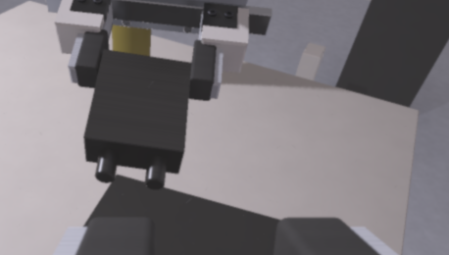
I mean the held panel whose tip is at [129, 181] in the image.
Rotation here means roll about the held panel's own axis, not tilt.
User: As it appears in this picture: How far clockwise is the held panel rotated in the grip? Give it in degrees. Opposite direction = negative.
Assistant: 4
